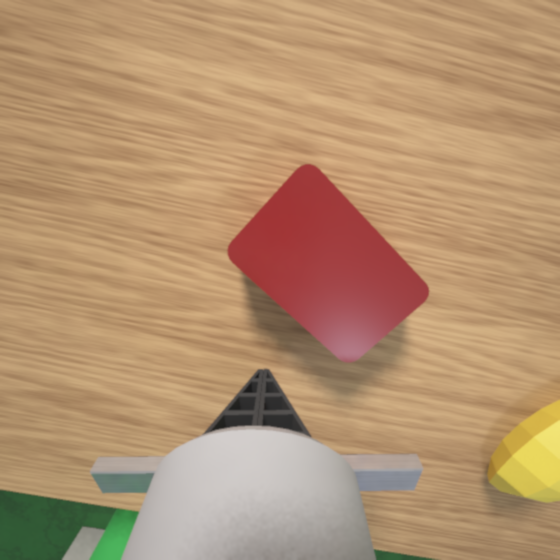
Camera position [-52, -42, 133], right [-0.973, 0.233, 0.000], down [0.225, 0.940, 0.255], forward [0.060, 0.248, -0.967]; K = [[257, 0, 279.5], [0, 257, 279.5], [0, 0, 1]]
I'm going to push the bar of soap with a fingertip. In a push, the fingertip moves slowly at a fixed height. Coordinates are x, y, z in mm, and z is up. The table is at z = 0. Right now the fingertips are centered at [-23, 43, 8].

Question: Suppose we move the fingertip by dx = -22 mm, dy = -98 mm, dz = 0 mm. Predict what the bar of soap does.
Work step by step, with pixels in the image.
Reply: The push goes from [264, 377] to [257, 188].
In the image, it goes mostly up.
The center of mass is at [325, 267].
The push's line passes left of the center of mass.
Pushing up, left of the center of mass, turns it clockwise.
Answer: It slides, and turns clockwise by about 35° (seen from above).
